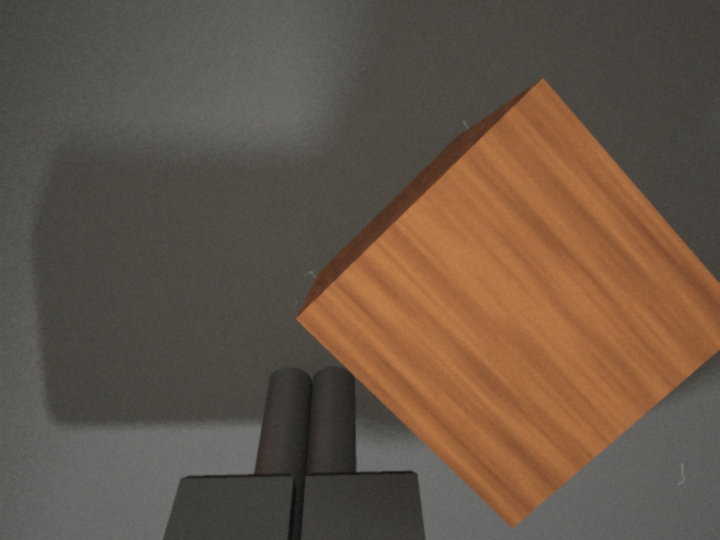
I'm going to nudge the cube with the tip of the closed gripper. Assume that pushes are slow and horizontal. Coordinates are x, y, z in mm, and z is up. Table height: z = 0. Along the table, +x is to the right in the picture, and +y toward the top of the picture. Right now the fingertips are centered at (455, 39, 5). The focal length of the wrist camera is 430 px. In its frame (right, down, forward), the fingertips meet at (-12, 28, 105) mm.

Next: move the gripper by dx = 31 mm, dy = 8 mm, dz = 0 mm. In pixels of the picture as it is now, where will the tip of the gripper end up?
(439, 350)

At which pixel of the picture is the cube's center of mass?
(478, 289)

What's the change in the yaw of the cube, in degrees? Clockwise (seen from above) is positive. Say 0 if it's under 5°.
-30

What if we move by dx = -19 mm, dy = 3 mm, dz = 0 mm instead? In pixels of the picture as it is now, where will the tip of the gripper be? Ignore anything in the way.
(232, 371)
